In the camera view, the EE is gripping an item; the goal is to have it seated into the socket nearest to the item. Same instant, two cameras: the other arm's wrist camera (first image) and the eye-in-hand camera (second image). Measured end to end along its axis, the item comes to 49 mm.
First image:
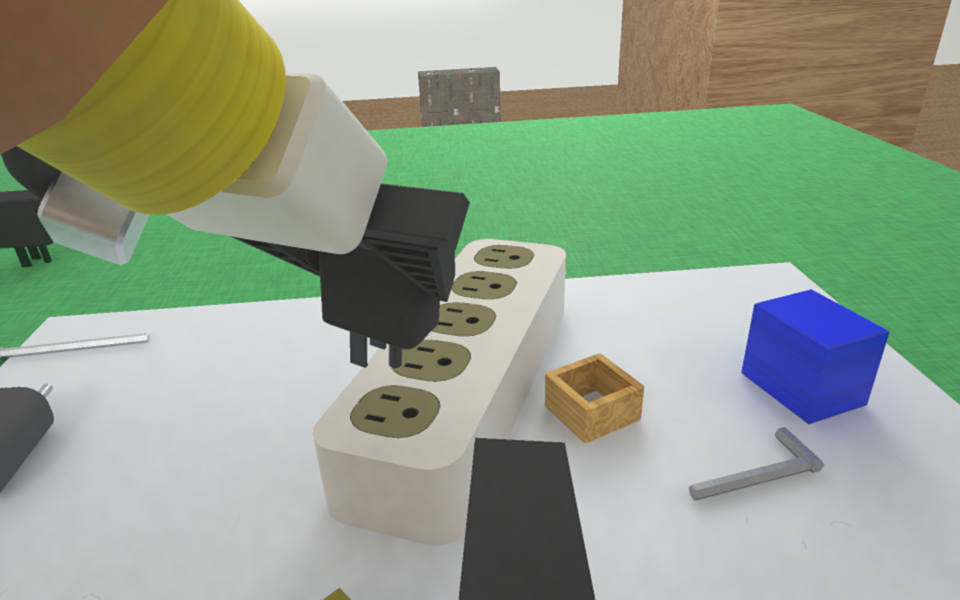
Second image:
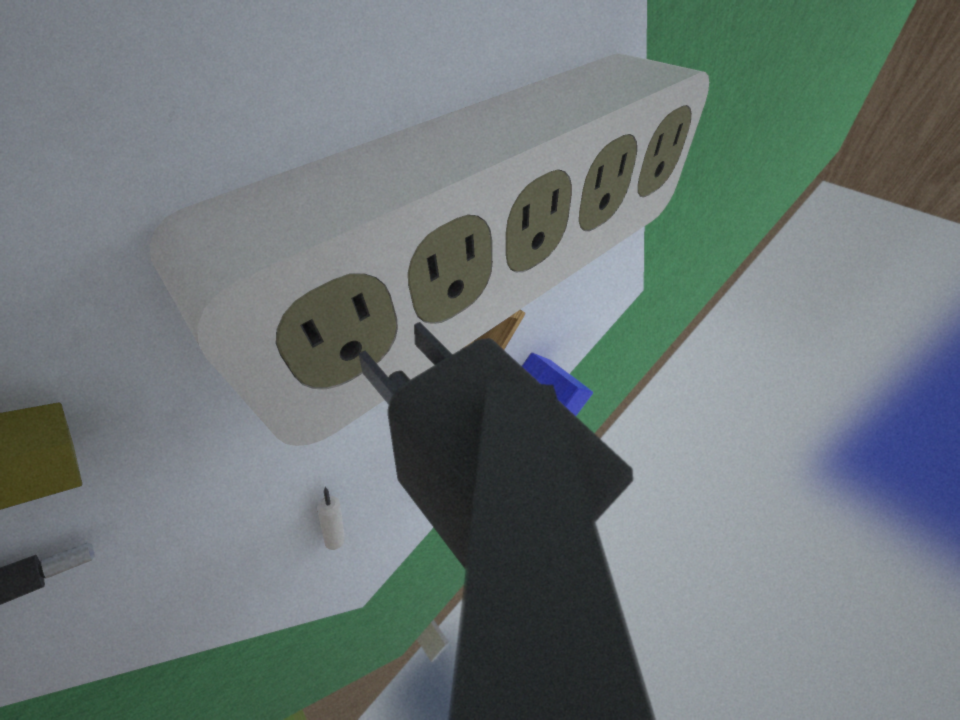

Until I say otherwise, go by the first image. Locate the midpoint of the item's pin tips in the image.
(380, 360)

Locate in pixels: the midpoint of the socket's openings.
(395, 410)

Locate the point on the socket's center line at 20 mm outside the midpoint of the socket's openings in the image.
(390, 364)

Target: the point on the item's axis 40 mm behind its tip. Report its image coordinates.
(381, 261)

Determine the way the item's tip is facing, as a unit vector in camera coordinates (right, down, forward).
[-0.08, 0.85, 0.51]

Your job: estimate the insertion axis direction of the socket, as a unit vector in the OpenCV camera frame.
[0.04, 0.88, 0.48]

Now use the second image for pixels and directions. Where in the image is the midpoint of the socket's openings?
(344, 335)

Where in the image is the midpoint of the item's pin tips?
(392, 361)

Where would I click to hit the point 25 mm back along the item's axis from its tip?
(467, 445)

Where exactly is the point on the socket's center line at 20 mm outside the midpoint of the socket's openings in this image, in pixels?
(388, 383)

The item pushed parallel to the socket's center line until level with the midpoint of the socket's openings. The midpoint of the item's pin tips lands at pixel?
(347, 315)

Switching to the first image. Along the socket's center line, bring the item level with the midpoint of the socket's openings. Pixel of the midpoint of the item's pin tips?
(386, 403)

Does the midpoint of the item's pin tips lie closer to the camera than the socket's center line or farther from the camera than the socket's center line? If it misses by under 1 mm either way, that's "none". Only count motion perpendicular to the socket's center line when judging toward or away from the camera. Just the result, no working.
farther

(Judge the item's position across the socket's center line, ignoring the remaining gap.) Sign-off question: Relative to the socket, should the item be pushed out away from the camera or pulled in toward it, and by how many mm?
In toward the camera, 4.7 mm

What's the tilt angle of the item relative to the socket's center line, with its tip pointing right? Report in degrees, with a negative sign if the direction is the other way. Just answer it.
-6.0

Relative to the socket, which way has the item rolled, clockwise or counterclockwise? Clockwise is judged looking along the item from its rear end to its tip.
clockwise

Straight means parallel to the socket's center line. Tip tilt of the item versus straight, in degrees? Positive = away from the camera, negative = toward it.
+3.6°

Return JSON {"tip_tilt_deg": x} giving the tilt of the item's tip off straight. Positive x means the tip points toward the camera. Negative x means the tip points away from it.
{"tip_tilt_deg": -3.6}
